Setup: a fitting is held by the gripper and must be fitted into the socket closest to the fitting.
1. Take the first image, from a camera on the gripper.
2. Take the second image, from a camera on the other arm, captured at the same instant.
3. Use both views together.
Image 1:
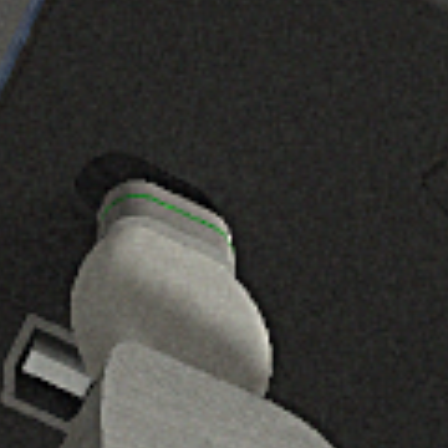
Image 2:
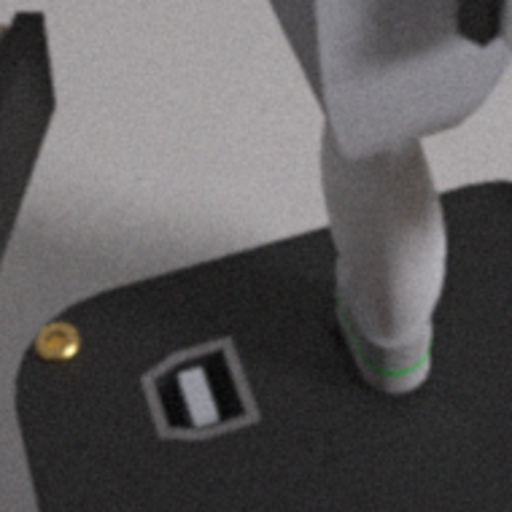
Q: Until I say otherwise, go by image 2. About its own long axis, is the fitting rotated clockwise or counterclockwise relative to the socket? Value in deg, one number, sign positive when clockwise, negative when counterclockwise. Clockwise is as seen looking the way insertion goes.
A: -1

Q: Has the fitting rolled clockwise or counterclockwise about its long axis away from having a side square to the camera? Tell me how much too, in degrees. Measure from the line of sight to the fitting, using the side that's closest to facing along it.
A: Counterclockwise, 21 deg

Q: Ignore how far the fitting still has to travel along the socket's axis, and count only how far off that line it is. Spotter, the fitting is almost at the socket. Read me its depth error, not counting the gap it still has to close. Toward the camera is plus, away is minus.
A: +1.9 mm

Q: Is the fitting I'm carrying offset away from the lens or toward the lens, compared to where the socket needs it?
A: It's offset toward the lens.

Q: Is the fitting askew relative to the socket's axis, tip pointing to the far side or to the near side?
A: Far side

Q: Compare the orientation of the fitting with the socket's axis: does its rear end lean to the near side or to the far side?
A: Near side
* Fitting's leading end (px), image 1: [165, 227]
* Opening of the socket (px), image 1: [144, 211]
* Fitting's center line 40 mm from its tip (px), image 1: [177, 440]
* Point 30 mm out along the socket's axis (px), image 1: [138, 337]
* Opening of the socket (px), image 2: [374, 336]
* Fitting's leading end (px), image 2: [383, 341]
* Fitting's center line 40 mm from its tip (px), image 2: [377, 70]
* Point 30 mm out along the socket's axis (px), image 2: [375, 133]
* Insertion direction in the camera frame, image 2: [0.00, 0.72, 0.70]
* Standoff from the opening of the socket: 1.9 mm
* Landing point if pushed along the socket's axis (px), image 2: [383, 352]
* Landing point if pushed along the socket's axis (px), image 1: [165, 220]

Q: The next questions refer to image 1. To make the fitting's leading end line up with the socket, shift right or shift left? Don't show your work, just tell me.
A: Left

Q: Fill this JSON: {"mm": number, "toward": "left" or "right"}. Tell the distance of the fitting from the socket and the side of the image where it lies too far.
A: {"mm": 1.9, "toward": "right"}
